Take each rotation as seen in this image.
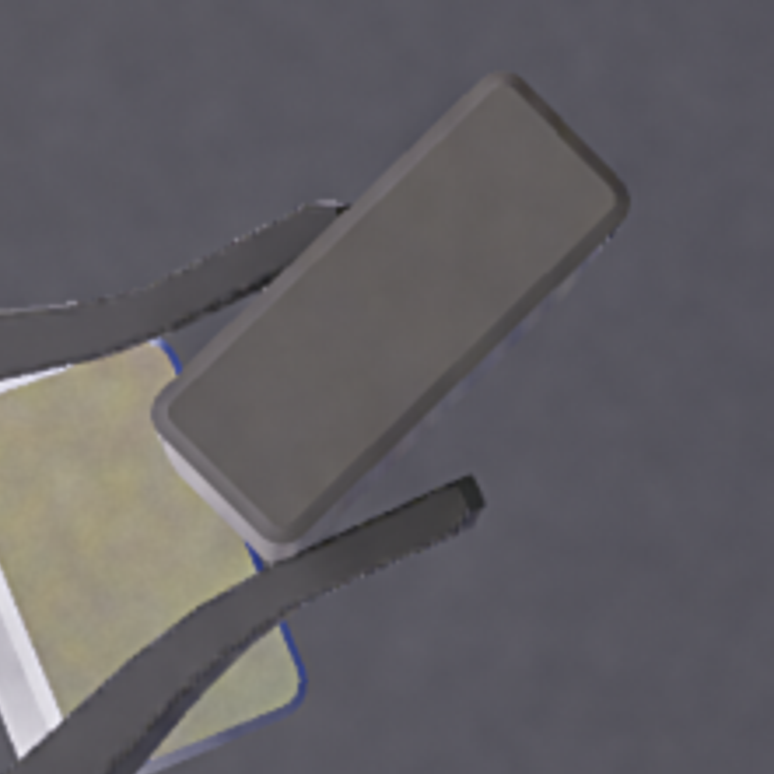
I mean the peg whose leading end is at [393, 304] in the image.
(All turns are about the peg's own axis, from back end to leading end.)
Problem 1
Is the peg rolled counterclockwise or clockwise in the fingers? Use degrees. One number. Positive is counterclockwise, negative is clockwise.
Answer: 20.7
